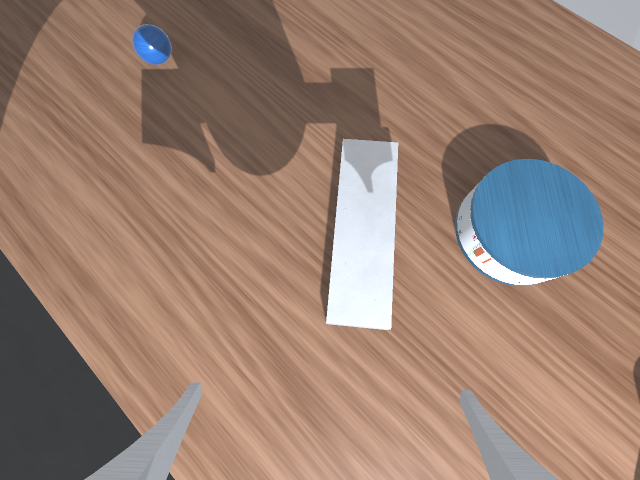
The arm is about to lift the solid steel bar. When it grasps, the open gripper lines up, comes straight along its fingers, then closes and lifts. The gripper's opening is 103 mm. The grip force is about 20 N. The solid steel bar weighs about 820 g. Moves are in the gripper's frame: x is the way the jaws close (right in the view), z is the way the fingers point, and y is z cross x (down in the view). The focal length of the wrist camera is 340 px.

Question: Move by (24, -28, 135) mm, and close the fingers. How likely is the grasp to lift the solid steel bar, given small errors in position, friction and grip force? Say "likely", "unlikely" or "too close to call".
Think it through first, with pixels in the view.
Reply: Open fingertips: (294, 227) and (432, 229)
Their height above the table: 12 mm
Way in: clear.
The fingers overlap it by 8 mm from their tips.
Width at the pads: 44 mm
Once gripped, the pads press on it about 5° from head-on.
Weight: about 820 g
Center of mass: (363, 229)
The pads can hold that.
Answer: likely

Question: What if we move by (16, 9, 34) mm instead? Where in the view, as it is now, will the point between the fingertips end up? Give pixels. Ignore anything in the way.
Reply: (360, 356)

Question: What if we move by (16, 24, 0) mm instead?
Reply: (366, 437)

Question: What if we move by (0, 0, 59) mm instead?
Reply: (330, 314)

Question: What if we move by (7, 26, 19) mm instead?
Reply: (343, 405)

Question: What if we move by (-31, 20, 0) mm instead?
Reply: (253, 427)

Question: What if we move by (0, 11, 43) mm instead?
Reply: (329, 347)

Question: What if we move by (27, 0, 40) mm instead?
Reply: (383, 334)

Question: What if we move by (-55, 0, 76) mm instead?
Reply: (241, 297)
